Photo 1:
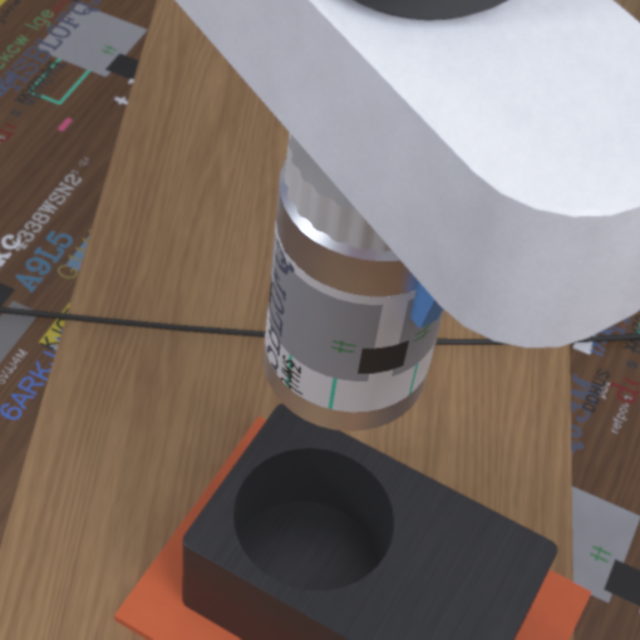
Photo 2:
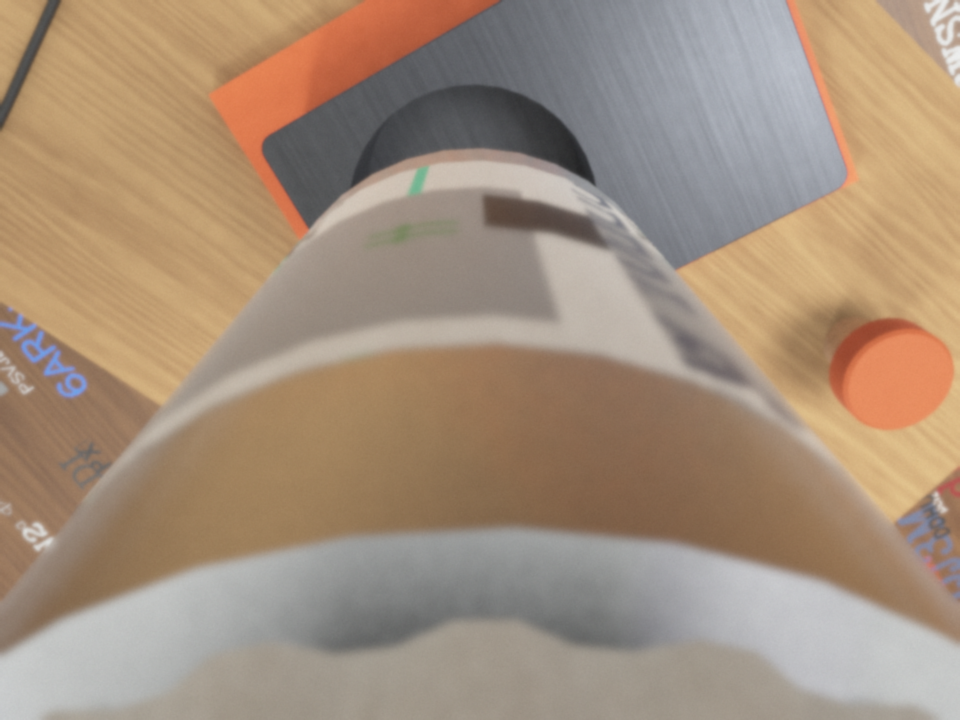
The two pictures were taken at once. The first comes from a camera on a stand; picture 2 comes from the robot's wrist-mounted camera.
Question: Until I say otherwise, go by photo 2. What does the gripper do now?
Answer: It's lined up and straight, so slide it straight in.
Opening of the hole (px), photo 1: (313, 516)
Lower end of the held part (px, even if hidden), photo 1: (344, 366)
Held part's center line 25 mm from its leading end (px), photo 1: (353, 312)
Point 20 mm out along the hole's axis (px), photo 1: (319, 485)
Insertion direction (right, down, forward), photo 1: [-0.04, 0.62, 0.78]
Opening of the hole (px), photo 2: (473, 216)
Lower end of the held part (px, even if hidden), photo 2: (474, 345)
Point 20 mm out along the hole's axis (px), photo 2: (473, 237)
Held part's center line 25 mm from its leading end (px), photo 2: (475, 444)
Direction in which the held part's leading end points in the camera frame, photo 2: [-0.01, -0.37, 0.93]
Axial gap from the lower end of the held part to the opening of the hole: 84 mm
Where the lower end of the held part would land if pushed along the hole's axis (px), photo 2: (473, 206)
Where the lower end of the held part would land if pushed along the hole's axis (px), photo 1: (318, 513)
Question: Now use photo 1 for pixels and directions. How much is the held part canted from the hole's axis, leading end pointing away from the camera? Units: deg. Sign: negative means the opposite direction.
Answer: 0
